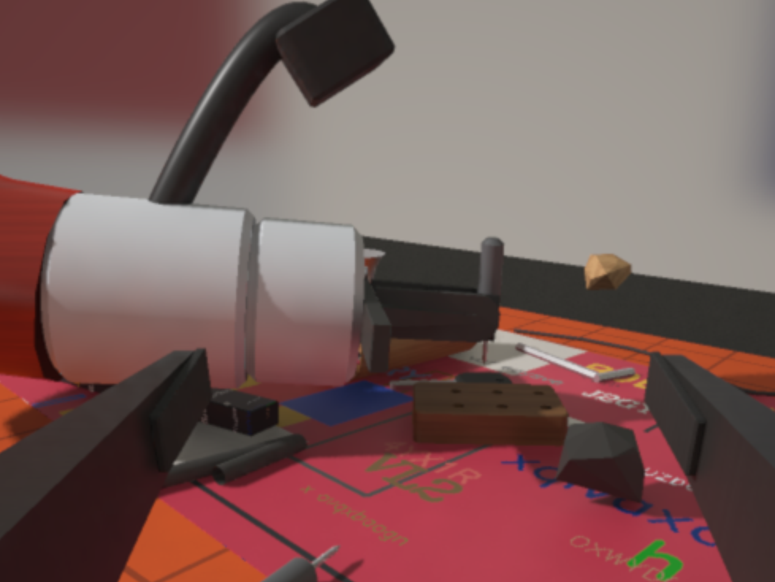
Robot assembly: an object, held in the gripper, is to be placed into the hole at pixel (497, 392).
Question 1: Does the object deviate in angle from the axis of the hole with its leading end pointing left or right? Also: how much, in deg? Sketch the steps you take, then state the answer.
Leading end at (483, 365)
50 mm back along its center line: (492, 244)
If it were straight, that would be at (490, 243)
The difference has a component of 2.4 px right
At about 2.56 px/mm, that's 2.4 / 2.56 = 0.9 mm
Its top leans asin(0.9 / 50) = 1° that way, so its leading end points left
=> 1° left
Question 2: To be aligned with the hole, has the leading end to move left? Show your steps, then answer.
Leading end at (483, 365), hole at (497, 392)
Gap along the axis ≈ 10.7 mm
Pushed straight in, it lands at (482, 389)
Its miss has a component of 14.9 px left
Scale that way ≈ 2.42 px/mm
Offset = 14.9 / 2.42 = 6.2 mm
=> No
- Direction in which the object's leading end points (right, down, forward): [-0.05, 0.94, 0.33]
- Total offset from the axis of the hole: 6.4 mm
